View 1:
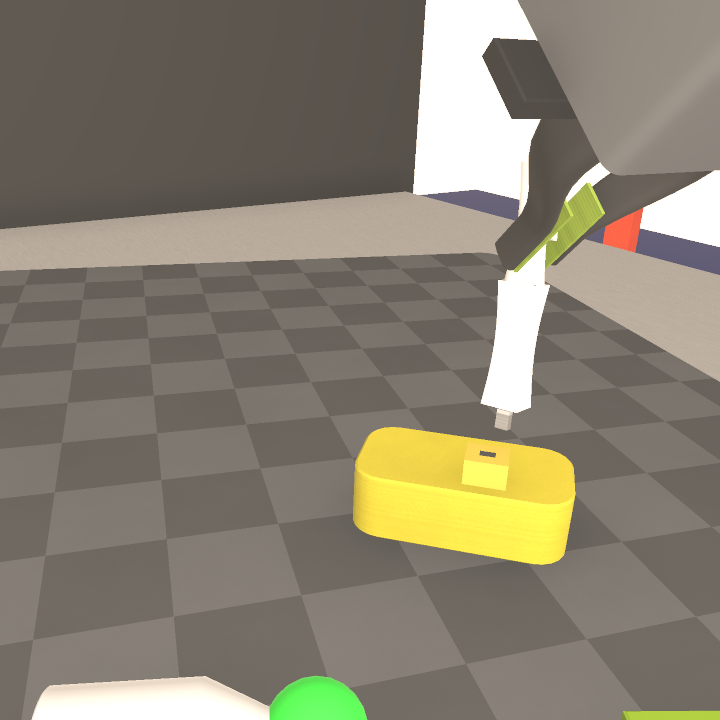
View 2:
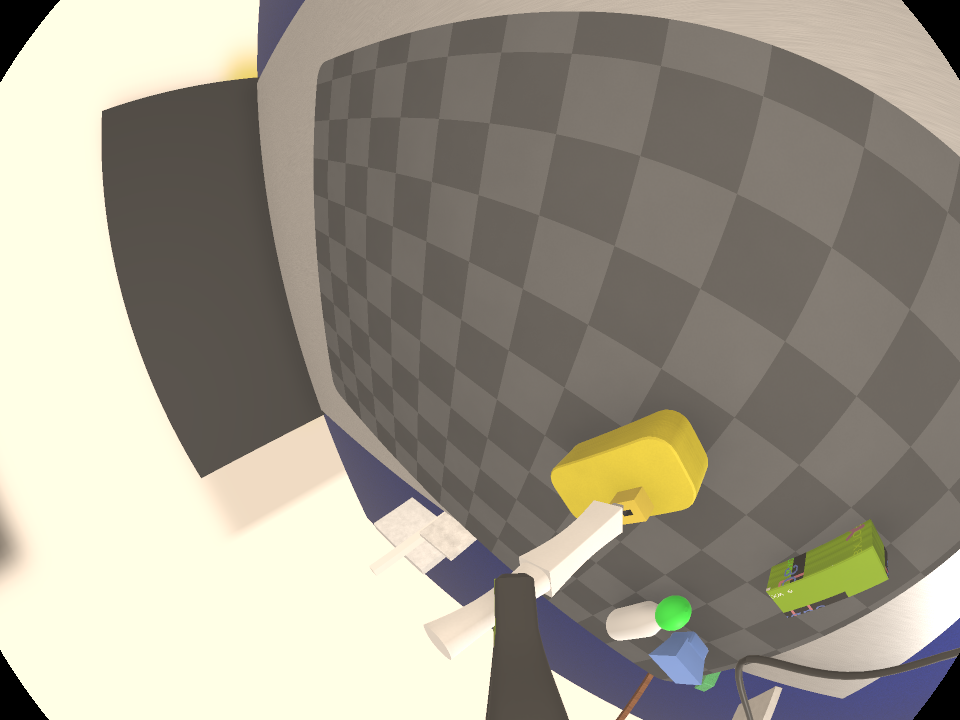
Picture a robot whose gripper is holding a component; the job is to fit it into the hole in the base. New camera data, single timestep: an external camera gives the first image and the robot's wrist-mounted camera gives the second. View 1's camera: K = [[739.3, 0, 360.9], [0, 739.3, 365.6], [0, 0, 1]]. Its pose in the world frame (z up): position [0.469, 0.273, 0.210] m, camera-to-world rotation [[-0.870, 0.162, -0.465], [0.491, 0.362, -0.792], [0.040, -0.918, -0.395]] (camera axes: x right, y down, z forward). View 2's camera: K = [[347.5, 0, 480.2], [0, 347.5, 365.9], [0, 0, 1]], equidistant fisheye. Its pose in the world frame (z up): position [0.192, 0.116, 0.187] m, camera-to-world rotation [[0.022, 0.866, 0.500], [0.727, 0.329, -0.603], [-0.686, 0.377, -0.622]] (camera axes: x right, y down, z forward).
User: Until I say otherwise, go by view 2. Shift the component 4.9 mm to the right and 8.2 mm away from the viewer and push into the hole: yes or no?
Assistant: No. Swing the component's back end 8.6° to the right and 7.5° away from the viewer, pivoting on its tip. Roll it 24.0° anticlockwise, as seen from its back end. Then make that move, and guide it straight in.
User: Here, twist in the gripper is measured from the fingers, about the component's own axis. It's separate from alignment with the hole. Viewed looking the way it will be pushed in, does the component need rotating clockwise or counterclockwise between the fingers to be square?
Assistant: clockwise
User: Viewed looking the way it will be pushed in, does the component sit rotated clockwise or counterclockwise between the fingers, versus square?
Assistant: counterclockwise
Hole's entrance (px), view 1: [487, 454]
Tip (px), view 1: [502, 428]
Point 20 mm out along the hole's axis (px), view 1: [494, 402]
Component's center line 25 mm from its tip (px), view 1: [512, 359]
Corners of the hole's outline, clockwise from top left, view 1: [480, 450], [496, 453], [495, 457], [479, 455]
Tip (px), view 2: [618, 506]
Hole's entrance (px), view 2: [627, 513]
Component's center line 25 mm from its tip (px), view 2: [584, 537]
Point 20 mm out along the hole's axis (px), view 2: [606, 544]
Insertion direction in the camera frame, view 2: [0.69, -0.38, 0.62]
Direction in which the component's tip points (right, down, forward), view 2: [0.77, -0.20, 0.60]
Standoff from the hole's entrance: 6.2 mm
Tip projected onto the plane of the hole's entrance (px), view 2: [624, 497]
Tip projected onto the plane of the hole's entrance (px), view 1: [500, 443]
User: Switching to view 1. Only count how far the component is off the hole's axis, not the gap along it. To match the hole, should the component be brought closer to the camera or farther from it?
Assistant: Closer
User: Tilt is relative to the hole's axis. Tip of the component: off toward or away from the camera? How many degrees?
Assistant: Toward, 11.3°
